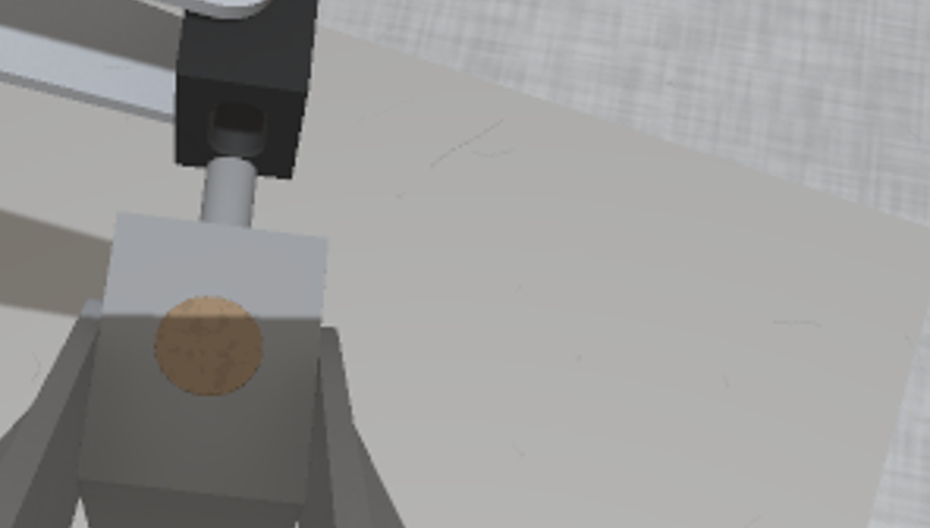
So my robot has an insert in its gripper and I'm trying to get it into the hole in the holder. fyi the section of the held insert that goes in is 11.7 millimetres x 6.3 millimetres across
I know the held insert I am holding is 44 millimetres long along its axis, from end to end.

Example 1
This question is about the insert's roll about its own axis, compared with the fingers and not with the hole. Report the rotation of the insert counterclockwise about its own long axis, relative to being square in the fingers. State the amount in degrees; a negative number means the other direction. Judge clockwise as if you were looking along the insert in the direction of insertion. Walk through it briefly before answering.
Across its leading end, its midline runs from (207, 177) to (254, 183)
Square in the fingers, that would run from (207, 177) to (254, 183)
So it's rolled about 0°
So: 0
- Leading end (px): (230, 180)
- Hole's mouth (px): (237, 130)
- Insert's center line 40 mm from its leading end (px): (193, 485)
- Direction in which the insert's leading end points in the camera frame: [0.09, -0.94, 0.33]
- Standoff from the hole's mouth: 7.2 mm
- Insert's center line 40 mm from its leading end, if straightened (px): (191, 485)
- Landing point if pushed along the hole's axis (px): (237, 130)
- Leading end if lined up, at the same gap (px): (231, 180)
